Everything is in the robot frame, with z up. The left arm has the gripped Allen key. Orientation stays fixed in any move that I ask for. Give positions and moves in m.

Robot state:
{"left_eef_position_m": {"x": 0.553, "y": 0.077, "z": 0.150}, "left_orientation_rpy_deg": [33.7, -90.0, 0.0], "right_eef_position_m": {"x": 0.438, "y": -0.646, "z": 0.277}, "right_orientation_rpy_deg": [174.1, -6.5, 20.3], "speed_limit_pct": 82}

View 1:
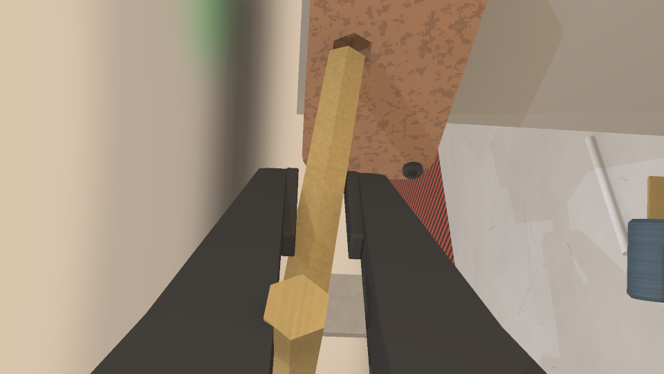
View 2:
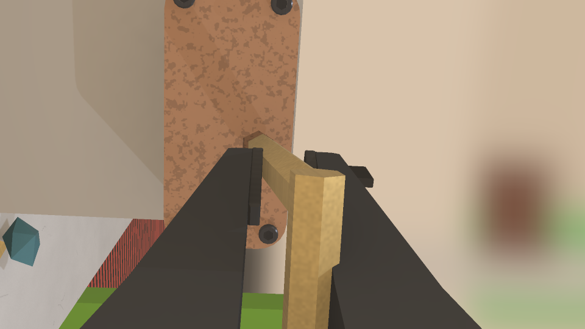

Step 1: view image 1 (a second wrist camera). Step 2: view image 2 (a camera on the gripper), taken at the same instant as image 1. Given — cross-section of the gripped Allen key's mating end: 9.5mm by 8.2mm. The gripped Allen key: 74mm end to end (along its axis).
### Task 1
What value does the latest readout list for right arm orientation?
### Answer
[174.1, -6.5, 20.3]
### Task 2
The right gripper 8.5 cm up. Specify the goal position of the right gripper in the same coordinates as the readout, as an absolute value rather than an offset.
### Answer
{"x": 0.438, "y": -0.646, "z": 0.362}
